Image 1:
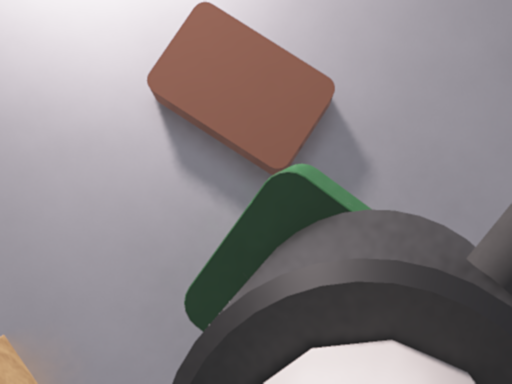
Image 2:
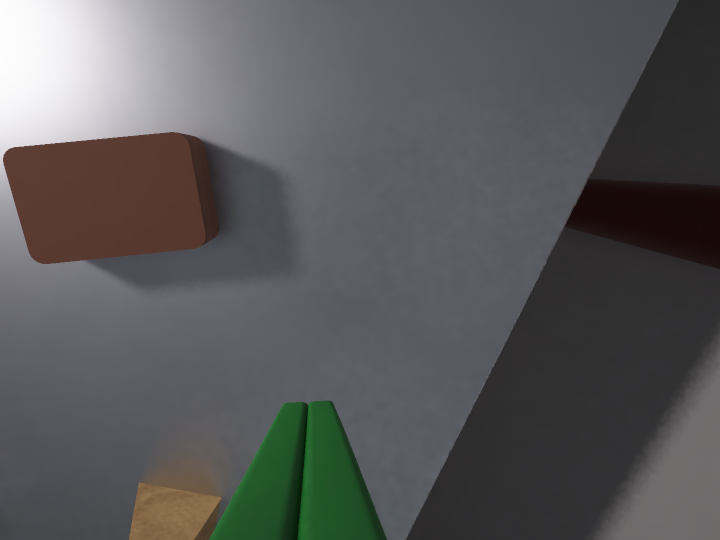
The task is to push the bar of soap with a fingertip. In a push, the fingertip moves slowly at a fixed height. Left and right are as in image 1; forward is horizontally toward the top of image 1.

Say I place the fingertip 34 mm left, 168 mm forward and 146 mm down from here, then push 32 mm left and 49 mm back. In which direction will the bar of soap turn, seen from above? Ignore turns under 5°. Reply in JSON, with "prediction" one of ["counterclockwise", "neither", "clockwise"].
{"prediction": "counterclockwise"}
